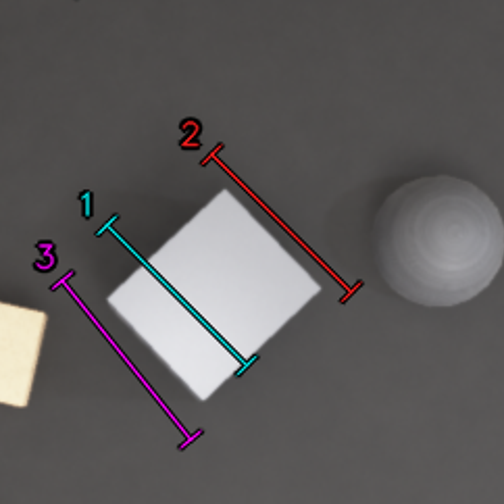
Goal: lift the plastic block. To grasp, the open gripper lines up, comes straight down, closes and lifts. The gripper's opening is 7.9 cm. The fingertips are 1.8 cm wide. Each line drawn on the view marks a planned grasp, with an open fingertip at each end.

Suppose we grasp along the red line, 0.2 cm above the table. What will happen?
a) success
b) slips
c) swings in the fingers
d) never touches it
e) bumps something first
d
